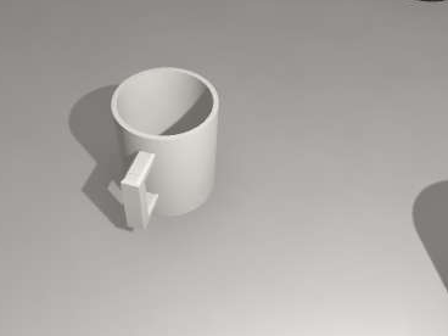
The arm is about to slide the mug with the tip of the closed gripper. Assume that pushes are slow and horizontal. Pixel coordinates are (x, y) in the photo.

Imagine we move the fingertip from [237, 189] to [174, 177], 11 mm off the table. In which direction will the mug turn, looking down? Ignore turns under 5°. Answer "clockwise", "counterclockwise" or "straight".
straight

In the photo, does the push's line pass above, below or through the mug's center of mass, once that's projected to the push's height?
Through it

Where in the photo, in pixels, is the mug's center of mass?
[164, 154]

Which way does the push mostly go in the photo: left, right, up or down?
left
